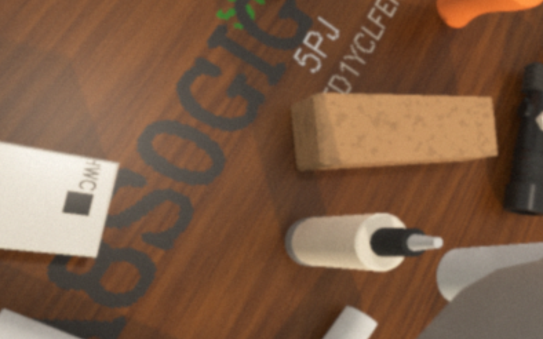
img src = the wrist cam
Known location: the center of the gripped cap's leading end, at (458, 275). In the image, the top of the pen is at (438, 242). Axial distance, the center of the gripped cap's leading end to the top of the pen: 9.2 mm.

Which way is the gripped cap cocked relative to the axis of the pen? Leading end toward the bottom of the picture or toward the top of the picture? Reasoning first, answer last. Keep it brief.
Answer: Leading end at (458, 275)
10 mm back along its center line: (488, 274)
If it were straight, that would be at (484, 277)
The difference has a component of 3.1 px toward the top of the picture
At about 4.86 px/mm, that's 3.1 / 4.86 = 0.6 mm
Its back end leans asin(0.6 / 10) = 3° that way, so its leading end points toward the bottom of the picture
Answer: down
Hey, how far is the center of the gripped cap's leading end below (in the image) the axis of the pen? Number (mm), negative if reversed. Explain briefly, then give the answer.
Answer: Leading end at (458, 275), pen at (438, 242)
Gap along the axis ≈ 9.2 mm
Pushed straight on, it lands at (436, 273)
Its miss has a component of 31.2 px toward the bottom of the picture
Scale that way ≈ 4.36 px/mm
Offset = 31.2 / 4.36 = 7.2 mm
Answer: 7.2
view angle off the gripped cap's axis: 39°
